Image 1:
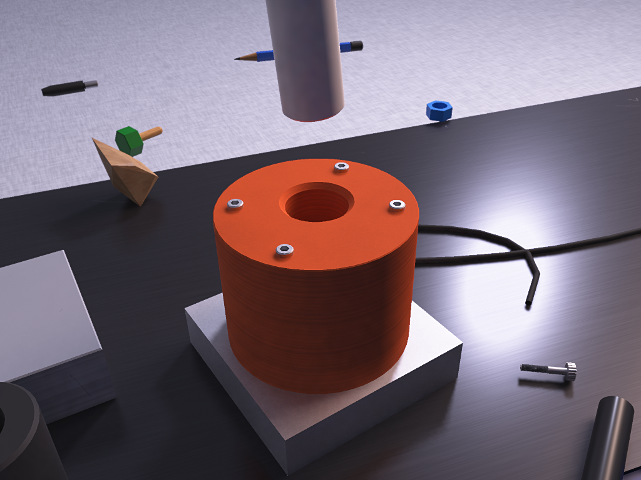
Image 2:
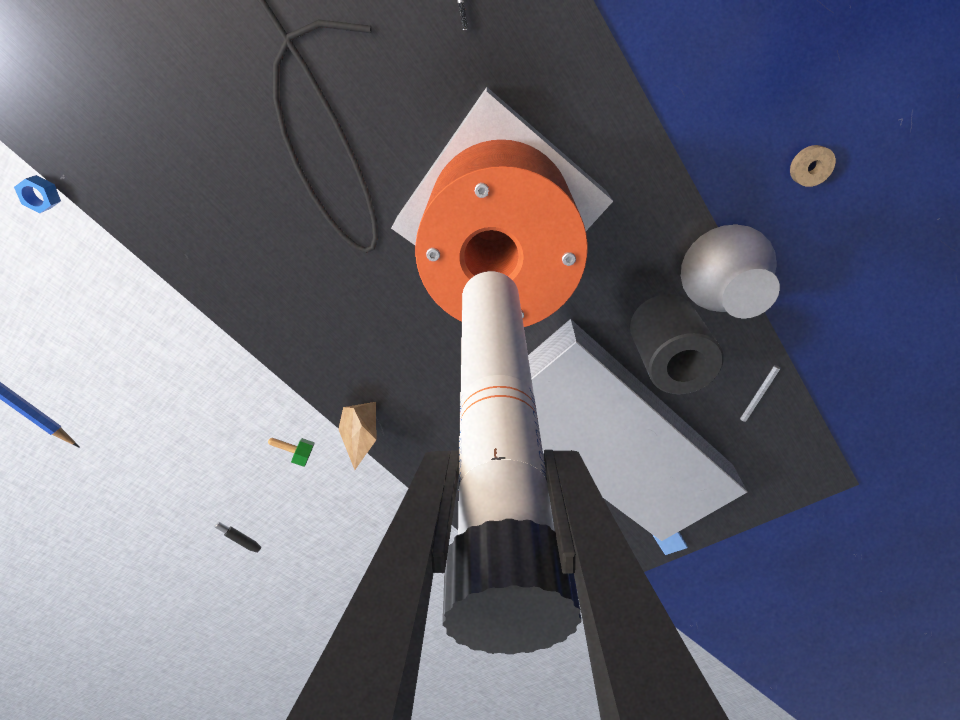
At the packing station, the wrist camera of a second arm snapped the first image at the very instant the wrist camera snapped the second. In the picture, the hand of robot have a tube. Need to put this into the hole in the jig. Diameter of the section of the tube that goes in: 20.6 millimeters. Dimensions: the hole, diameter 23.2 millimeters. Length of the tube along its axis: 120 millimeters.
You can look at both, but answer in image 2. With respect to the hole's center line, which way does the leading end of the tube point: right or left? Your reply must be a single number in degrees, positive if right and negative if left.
-2
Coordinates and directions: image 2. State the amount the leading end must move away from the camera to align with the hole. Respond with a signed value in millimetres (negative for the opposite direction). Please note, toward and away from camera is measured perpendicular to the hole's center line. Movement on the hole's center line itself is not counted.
-0.3
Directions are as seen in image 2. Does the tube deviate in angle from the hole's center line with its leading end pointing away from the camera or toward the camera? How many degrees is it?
4 degrees toward
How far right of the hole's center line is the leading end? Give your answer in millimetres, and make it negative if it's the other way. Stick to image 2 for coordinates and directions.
-0.1
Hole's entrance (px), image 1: (316,201)
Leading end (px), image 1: (313,109)
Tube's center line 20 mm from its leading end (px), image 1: (306,49)
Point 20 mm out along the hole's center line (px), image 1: (315,151)
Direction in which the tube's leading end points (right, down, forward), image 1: [0.11, 0.80, 0.59]
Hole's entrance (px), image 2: (491,258)
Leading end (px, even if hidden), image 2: (490,295)
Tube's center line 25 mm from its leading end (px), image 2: (493,333)
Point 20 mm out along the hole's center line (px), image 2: (491,277)
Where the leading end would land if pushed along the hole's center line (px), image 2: (491,258)
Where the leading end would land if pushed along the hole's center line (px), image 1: (316,200)
